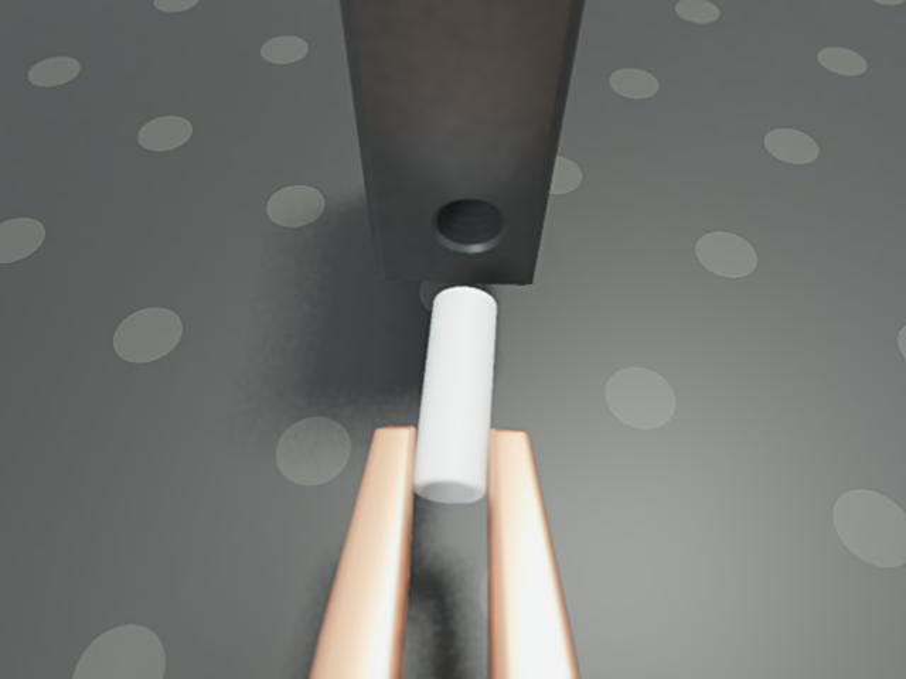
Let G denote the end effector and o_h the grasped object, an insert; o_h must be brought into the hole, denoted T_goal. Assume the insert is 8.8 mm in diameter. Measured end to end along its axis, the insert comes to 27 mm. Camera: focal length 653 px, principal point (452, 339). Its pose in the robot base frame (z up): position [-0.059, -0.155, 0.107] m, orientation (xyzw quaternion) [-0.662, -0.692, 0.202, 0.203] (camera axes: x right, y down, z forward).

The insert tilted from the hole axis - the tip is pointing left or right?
right
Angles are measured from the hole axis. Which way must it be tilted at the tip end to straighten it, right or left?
left
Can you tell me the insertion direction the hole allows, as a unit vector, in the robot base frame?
[-1.00, 0.00, 0.00]
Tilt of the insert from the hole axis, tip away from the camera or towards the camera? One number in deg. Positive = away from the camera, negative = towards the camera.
-0.9
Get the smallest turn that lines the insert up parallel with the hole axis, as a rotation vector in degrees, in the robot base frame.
[0, -1, 2]
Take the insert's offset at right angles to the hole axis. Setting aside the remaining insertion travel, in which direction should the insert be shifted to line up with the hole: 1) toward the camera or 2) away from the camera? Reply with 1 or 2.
1
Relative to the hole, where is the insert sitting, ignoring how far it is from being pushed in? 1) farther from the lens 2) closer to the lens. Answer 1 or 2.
1
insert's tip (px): (464, 306)
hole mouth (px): (469, 226)
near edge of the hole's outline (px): (470, 202)
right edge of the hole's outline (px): (502, 227)
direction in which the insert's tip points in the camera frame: [0.08, -0.84, 0.53]
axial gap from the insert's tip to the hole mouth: 11 mm
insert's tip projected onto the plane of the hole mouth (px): (467, 245)
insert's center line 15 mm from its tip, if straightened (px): (461, 401)
